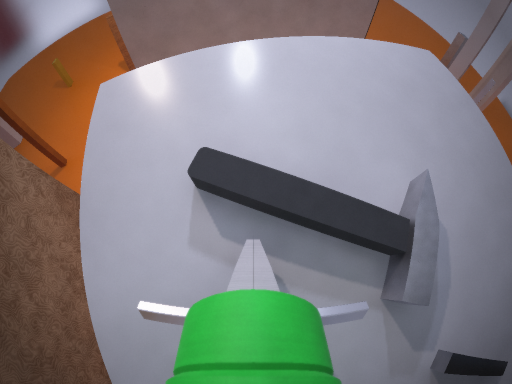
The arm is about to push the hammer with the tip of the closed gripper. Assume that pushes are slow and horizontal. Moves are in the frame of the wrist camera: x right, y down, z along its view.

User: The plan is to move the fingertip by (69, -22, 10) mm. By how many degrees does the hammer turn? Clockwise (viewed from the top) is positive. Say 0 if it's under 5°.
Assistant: 16
